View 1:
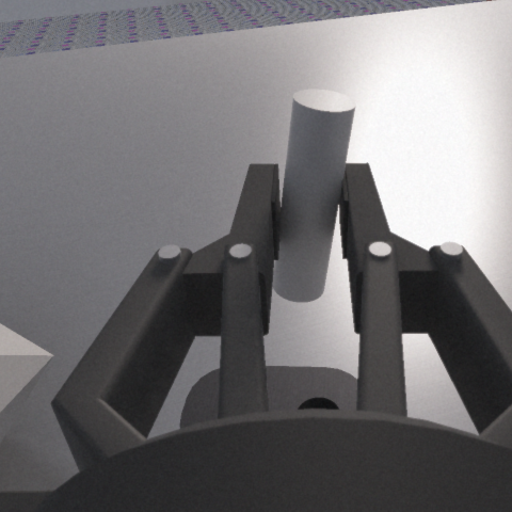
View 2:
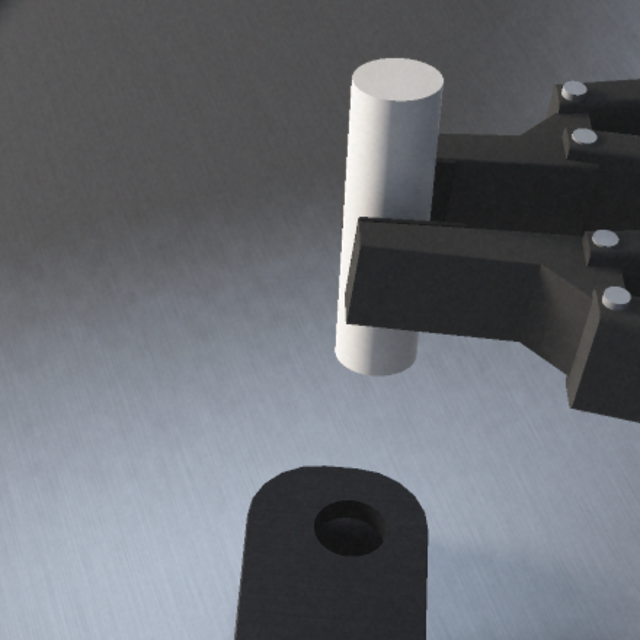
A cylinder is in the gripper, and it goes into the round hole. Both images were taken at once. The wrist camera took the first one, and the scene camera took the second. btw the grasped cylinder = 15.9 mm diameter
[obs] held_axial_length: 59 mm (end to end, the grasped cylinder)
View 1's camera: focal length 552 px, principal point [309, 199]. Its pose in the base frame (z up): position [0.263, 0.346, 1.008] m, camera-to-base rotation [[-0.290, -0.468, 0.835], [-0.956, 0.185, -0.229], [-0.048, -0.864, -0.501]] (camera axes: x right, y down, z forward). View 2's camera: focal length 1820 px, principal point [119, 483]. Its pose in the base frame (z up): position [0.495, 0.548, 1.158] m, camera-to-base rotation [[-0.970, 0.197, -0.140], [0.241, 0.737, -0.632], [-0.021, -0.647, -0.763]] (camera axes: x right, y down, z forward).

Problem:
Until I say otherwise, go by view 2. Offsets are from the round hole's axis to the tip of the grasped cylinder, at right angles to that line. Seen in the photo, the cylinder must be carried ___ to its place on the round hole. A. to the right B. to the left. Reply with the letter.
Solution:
B
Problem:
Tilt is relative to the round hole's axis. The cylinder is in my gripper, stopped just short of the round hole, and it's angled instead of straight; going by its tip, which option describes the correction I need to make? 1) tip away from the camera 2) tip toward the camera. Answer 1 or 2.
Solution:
1
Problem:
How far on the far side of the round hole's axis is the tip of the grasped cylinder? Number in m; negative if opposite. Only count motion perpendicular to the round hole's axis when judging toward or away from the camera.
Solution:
-0.004
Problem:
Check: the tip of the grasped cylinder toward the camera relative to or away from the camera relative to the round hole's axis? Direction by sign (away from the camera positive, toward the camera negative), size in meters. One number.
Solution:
-0.004
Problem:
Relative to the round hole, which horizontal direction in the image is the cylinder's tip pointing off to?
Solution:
Right
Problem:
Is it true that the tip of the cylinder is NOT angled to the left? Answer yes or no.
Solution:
yes
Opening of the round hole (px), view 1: [318, 415]
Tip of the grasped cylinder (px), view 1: [298, 285]
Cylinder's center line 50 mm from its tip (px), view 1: [320, 132]
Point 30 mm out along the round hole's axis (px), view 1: [314, 354]
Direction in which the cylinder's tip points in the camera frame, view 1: [-0.12, 0.87, 0.49]
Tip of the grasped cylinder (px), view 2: [376, 351]
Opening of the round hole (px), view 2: [350, 528]
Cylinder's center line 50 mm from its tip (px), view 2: [394, 123]
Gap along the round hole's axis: 0.060 m
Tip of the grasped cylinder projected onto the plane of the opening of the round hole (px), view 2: [352, 541]
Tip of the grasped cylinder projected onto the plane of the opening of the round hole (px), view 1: [308, 416]
